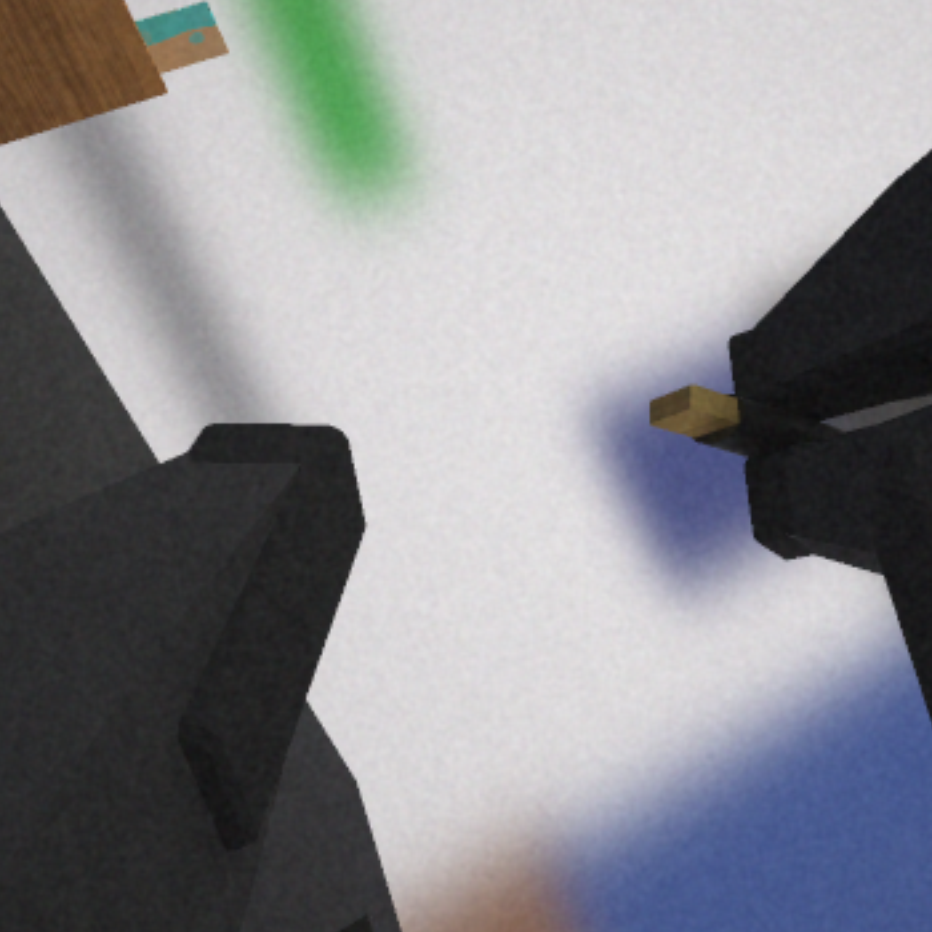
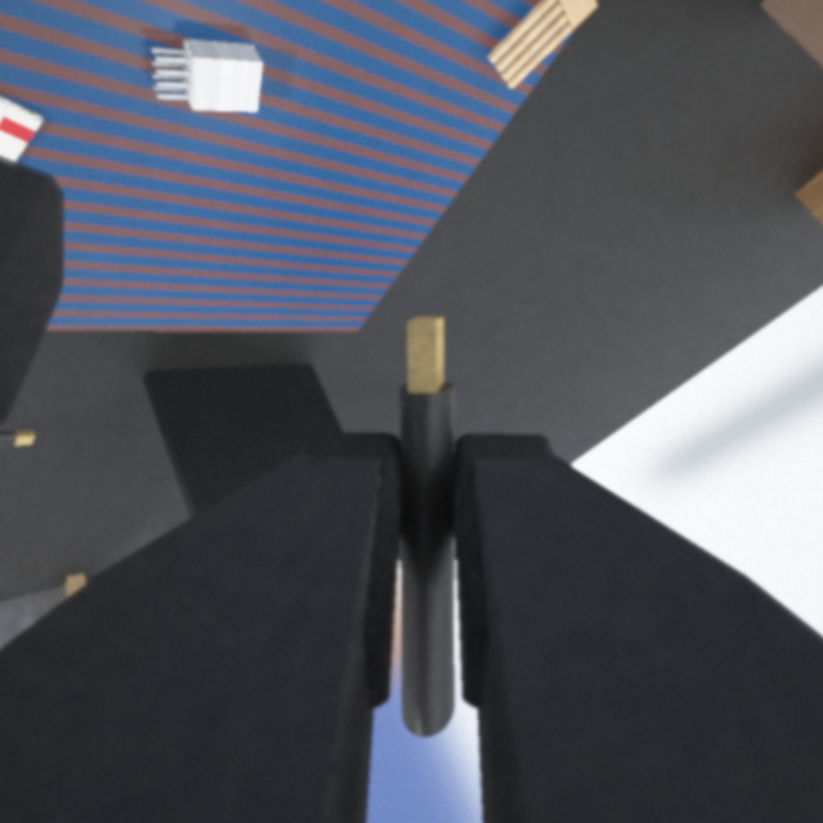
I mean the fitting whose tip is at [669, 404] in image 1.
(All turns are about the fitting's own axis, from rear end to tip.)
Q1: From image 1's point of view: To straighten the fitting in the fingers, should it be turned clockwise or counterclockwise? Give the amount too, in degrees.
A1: counterclockwise, 7 degrees
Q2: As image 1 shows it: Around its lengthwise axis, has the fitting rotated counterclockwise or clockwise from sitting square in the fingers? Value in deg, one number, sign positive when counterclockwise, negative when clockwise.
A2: -7
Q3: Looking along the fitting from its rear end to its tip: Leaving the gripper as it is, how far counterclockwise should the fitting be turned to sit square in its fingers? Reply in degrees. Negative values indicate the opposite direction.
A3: -7
